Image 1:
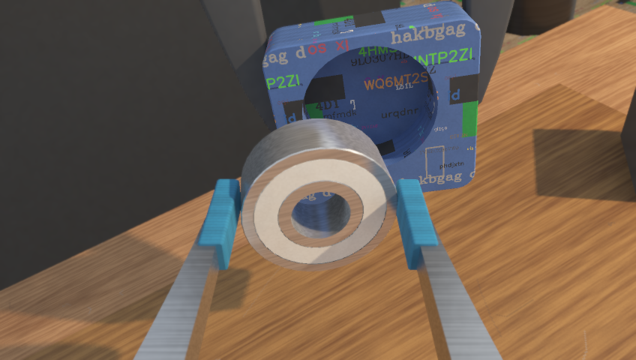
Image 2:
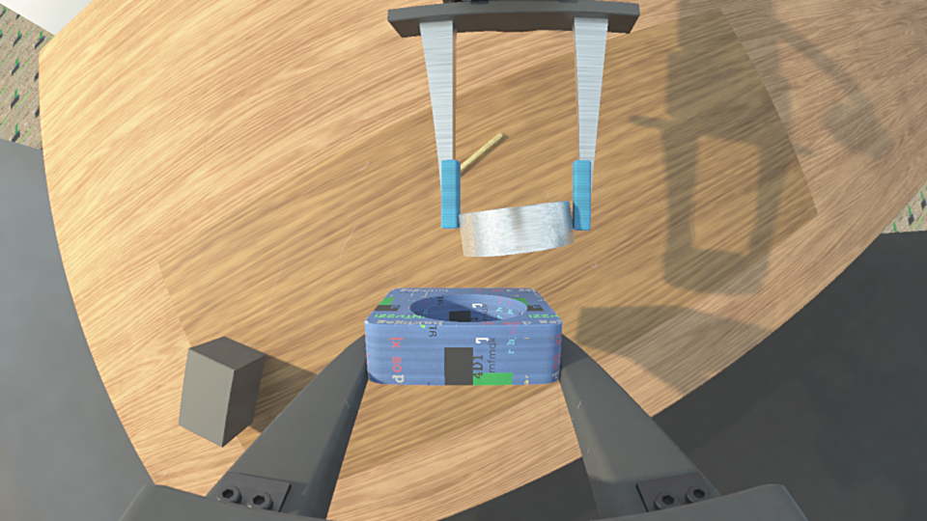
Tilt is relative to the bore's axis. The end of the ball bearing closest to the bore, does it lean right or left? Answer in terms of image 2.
It leans right.

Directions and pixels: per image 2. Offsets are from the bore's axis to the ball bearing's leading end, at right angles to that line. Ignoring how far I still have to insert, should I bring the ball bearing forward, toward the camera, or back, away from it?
I should bring it forward.

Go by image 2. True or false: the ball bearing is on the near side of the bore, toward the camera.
False

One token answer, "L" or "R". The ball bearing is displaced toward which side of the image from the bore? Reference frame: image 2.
R
